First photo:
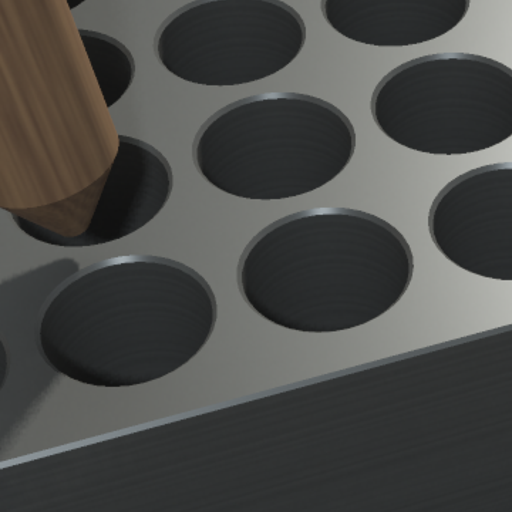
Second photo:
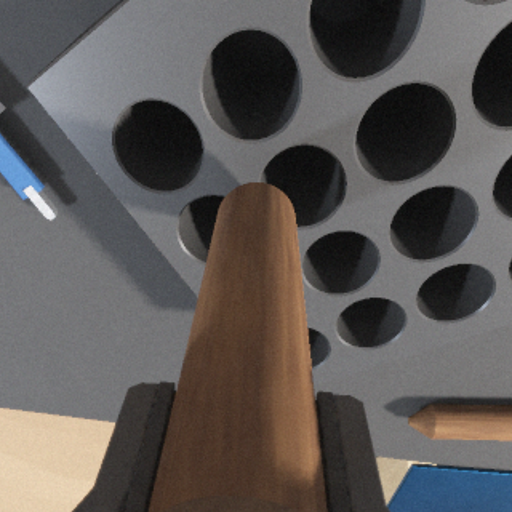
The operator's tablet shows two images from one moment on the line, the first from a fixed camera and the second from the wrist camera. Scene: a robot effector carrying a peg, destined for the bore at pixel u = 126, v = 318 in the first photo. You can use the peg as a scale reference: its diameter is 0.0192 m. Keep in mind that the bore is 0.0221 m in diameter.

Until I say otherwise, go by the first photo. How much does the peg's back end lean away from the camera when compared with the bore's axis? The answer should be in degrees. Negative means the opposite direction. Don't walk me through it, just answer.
5

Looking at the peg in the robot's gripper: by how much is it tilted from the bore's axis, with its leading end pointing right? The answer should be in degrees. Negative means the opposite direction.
7

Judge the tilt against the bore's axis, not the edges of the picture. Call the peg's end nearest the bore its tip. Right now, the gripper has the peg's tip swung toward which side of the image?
Right

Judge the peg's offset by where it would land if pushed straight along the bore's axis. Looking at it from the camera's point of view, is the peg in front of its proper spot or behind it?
behind

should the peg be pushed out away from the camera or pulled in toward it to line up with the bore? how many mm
pulled in toward the camera, 15.3 mm
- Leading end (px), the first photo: [74, 226]
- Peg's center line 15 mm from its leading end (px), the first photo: [36, 138]
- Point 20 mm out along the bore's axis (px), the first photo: [99, 204]
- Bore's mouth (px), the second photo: [216, 233]
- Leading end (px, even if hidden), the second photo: [257, 206]
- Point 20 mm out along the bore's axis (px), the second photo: [208, 275]
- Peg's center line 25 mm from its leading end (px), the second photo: [254, 246]
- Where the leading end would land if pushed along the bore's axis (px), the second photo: [257, 199]
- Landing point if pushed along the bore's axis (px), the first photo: [79, 246]
